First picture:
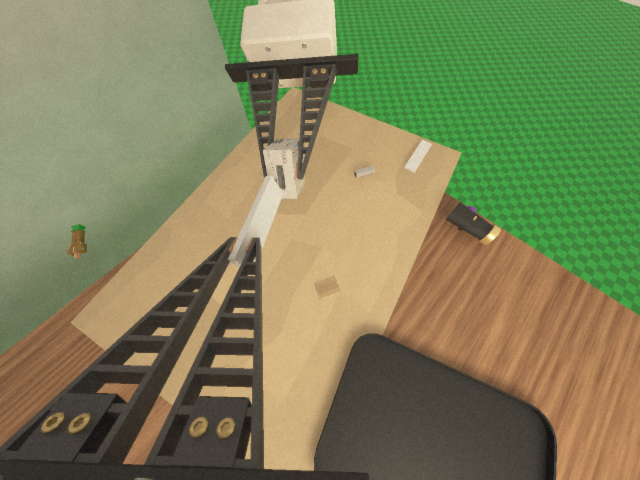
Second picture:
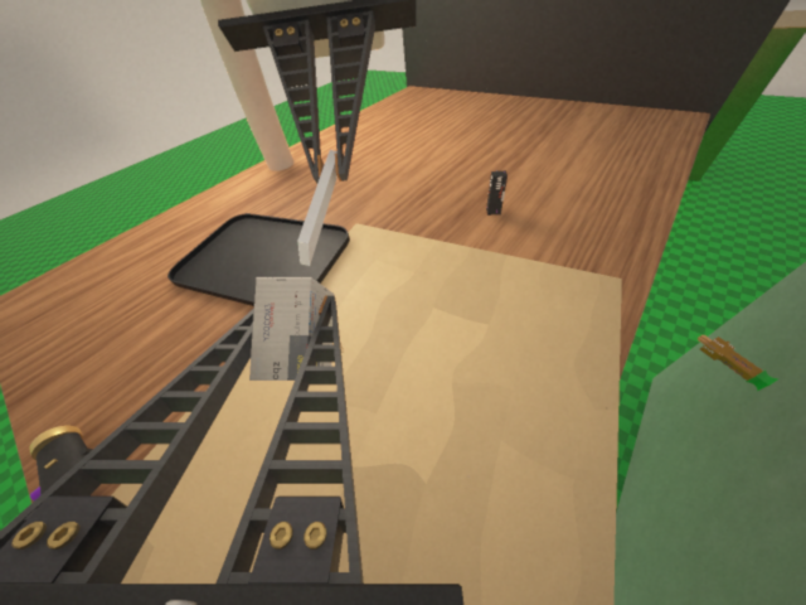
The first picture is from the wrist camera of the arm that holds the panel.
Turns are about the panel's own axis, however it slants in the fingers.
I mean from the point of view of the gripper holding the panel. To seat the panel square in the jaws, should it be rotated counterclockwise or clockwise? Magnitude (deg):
Clockwise, 19°
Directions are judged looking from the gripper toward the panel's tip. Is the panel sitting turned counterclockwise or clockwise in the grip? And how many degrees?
Counterclockwise, 19°
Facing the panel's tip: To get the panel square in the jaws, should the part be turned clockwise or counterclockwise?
Counterclockwise
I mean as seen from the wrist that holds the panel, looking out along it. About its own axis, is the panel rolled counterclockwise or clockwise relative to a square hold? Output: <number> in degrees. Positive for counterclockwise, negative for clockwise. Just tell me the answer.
19
